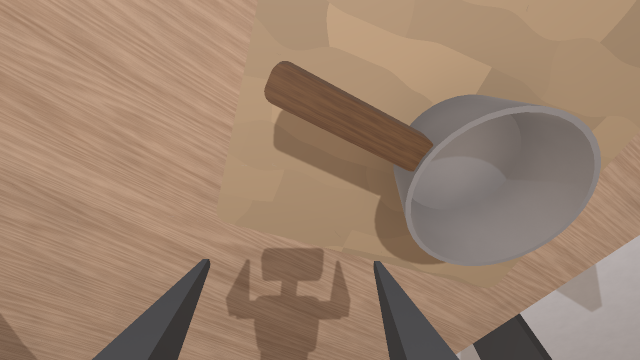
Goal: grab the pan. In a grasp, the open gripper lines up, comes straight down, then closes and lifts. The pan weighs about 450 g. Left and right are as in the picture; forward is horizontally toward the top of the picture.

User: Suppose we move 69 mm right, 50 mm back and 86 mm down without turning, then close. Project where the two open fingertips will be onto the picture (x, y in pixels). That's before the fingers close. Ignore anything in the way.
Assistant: (336, 229) and (430, 230)

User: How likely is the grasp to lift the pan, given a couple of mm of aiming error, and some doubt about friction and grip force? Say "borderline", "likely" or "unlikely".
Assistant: unlikely

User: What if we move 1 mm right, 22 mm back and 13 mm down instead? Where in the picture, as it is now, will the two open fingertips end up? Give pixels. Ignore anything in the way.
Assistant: (226, 273) and (367, 274)

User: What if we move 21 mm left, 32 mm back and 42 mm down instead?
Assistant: (208, 250) and (327, 251)
